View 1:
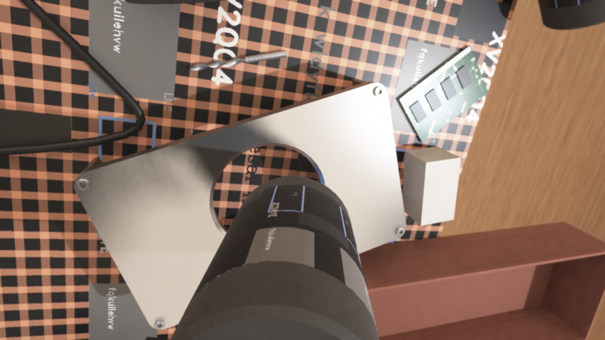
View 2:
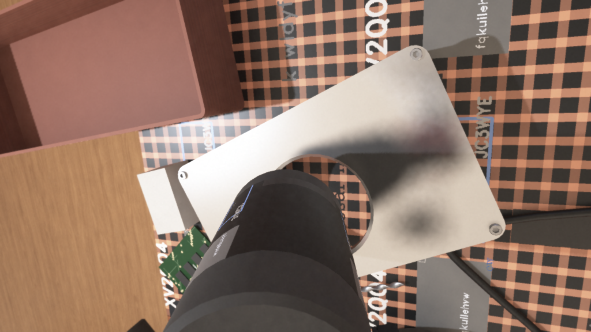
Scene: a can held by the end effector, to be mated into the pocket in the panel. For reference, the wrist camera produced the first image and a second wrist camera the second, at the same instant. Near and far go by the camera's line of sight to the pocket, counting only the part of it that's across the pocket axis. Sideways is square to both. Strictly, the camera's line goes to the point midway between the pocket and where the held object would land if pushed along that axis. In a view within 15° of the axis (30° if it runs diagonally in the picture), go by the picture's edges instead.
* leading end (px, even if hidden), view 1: (293, 230)
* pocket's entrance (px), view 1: (270, 199)
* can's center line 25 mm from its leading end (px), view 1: (290, 252)
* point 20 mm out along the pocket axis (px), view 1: (277, 214)
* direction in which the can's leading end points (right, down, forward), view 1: [0.03, -0.27, 0.96]
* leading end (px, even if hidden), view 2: (286, 222)
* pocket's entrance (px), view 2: (315, 209)
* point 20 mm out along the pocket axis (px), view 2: (305, 222)
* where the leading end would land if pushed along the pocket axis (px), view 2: (304, 203)
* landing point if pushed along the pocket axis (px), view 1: (280, 205)
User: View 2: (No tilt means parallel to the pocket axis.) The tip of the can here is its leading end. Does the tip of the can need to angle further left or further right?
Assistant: Further right
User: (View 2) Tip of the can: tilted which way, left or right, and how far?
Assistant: 18.1° to the left
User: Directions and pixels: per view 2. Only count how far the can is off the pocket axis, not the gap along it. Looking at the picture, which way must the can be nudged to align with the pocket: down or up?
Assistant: Down
